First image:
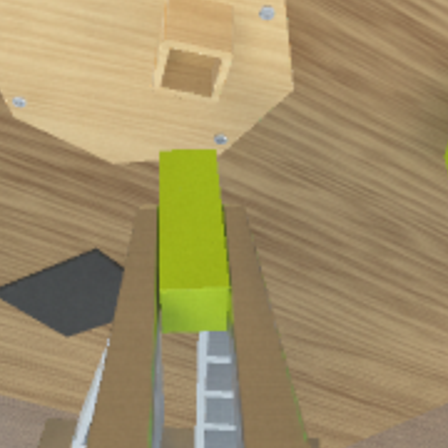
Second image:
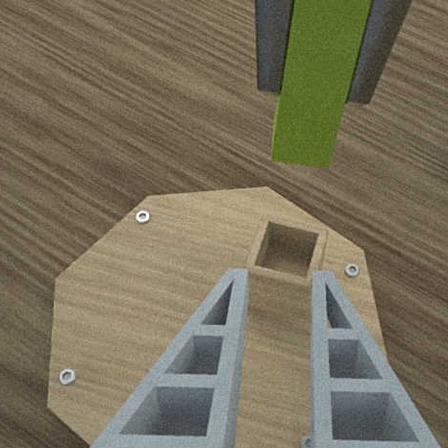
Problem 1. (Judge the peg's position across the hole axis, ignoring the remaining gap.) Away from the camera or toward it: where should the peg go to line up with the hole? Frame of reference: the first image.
Away from it

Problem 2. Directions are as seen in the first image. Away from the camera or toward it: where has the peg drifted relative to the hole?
Toward it

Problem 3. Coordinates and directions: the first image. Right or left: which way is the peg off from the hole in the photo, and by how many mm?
Right, 1.1 mm

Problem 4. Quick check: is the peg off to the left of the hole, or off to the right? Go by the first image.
It's off to the right.

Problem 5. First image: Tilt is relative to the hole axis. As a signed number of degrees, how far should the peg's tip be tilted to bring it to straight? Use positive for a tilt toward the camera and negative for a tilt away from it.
+9°

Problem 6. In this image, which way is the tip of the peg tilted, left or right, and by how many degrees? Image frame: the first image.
Left, 4 degrees

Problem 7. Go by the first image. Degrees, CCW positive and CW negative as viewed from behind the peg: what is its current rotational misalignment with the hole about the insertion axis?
13°

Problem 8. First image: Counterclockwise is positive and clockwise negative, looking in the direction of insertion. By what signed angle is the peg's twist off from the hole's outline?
+13°
